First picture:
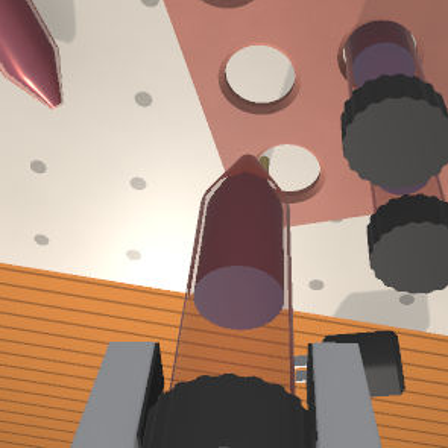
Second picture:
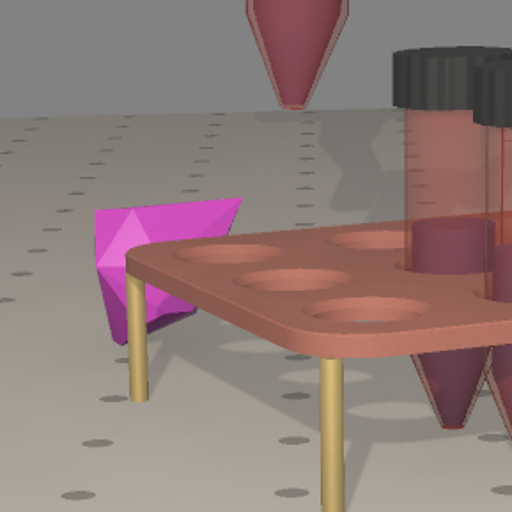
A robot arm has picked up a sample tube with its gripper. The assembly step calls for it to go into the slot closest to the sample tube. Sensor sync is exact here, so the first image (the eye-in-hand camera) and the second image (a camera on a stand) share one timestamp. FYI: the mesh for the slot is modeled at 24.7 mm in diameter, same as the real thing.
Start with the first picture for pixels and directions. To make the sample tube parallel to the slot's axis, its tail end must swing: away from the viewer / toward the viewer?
away
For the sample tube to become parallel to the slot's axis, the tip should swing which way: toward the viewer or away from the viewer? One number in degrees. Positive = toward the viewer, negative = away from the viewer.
+2
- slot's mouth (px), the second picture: [293, 279]
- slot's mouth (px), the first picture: [259, 79]
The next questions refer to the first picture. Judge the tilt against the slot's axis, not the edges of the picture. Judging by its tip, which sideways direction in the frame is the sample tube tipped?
Left
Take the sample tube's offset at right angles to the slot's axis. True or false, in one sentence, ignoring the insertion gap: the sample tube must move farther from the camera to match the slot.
False, it must not move farther from the camera.
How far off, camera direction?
4.8 mm too far from the camera.
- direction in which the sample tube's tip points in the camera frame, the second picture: [-0.02, 0.97, 0.26]
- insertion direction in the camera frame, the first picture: [0.07, -0.50, 0.87]
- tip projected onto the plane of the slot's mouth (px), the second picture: [295, 283]
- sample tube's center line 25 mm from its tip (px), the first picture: [244, 220]
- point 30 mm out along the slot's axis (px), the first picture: [251, 128]
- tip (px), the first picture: [248, 162]
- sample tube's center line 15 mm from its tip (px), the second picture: [295, 41]
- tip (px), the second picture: [293, 108]
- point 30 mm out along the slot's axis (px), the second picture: [291, 151]
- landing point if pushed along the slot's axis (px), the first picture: [259, 92]
